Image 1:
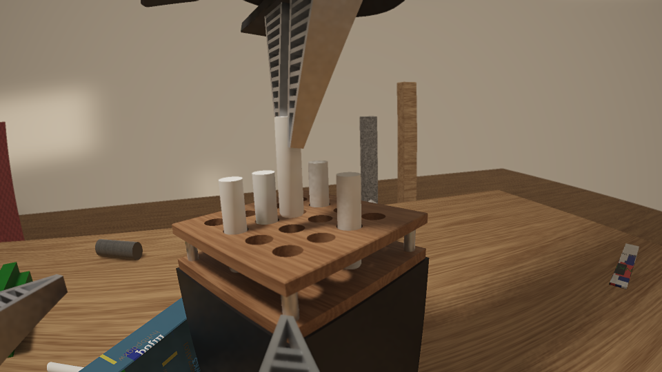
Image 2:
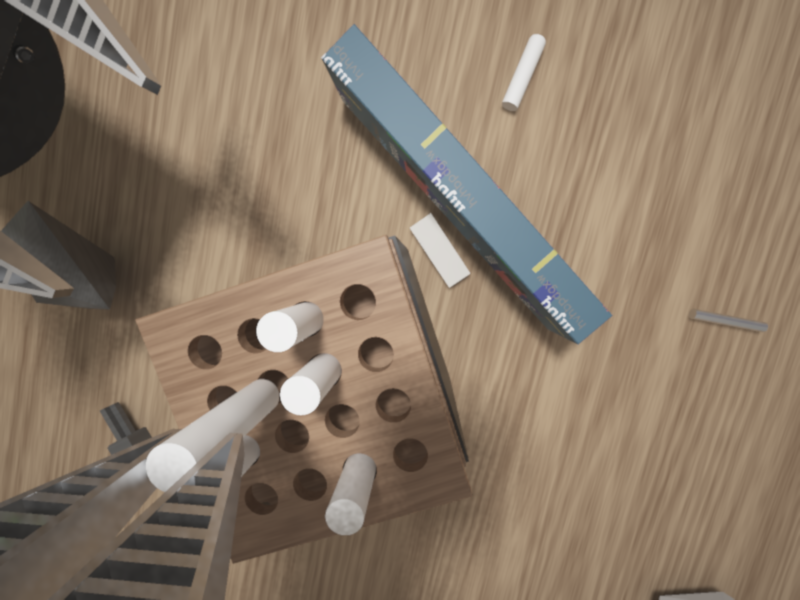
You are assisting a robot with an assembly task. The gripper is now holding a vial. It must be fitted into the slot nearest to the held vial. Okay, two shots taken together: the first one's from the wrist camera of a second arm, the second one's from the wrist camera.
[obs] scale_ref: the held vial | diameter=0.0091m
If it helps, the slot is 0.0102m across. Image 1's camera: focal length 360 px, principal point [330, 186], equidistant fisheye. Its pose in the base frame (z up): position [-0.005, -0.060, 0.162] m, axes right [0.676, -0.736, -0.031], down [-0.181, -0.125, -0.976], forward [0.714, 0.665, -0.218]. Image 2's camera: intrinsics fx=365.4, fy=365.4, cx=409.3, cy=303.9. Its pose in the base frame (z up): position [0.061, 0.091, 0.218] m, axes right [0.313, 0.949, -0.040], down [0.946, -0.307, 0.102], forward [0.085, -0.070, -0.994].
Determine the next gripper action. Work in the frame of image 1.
It's lined up and straight, so push it straight in.
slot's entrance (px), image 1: [291, 228]
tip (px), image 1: [292, 214]
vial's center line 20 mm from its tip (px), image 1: [289, 162]
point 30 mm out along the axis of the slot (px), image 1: [287, 150]
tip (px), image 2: [264, 394]
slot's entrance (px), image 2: [273, 386]
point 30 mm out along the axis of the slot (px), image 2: [214, 434]
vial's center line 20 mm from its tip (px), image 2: [224, 426]
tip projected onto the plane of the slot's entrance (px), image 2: [272, 387]
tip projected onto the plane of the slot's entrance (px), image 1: [292, 228]
